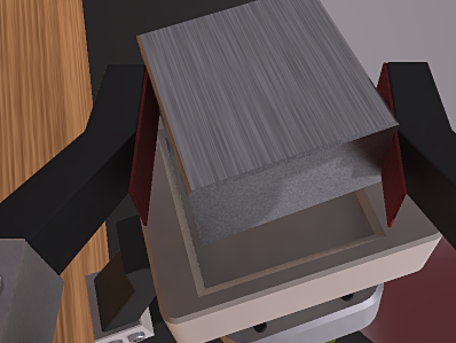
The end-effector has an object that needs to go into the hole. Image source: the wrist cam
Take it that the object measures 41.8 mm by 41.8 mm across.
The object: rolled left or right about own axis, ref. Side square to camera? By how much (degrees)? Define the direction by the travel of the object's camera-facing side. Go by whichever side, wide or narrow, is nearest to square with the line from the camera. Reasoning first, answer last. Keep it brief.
Across its leading end, its midline runs from (179, 164) to (338, 110)
Square to the camera, that would run from (175, 141) to (346, 132)
So it's rolled about 18° right
So: 18° right
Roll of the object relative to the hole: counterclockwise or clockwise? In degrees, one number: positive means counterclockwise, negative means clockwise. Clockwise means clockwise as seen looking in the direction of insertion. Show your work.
Across its leading end, its midline runs from (179, 164) to (338, 110)
Matched to the hole, that would run from (178, 160) to (340, 113)
So it's rolled about 3° counterclockwise
So: 3
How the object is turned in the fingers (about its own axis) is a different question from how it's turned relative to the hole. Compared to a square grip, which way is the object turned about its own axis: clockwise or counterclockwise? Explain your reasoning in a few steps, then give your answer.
Across its leading end, its midline runs from (179, 164) to (338, 110)
Square in the fingers, that would run from (176, 137) to (347, 135)
So it's rolled about 21° counterclockwise
So: Counterclockwise
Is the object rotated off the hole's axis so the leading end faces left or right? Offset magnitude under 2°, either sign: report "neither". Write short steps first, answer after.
Leading end at (260, 136)
20 mm back along its center line: (258, 85)
If it were straight, that would be at (259, 87)
The difference has a component of 1.2 px left
At about 4.78 px/mm, that's 1.2 / 4.78 = 0.3 mm
Its rear end leans asin(0.3 / 20) = 1° that way, so its leading end points right
So: neither
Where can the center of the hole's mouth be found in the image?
(263, 179)
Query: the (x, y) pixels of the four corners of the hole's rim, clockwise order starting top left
(163, 134), (311, 92), (375, 231), (204, 286)
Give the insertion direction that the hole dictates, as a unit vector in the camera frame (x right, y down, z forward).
[0.05, 0.59, 0.81]
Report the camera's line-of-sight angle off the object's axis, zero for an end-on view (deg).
32
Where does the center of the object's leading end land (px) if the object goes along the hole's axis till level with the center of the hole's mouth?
(262, 183)
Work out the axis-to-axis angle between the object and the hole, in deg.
2
